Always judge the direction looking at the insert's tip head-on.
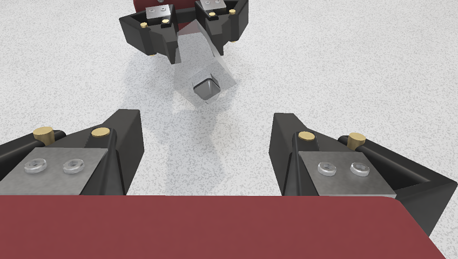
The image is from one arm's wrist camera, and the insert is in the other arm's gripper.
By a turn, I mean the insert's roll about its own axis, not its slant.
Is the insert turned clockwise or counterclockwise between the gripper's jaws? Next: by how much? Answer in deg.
counterclockwise, 30 degrees
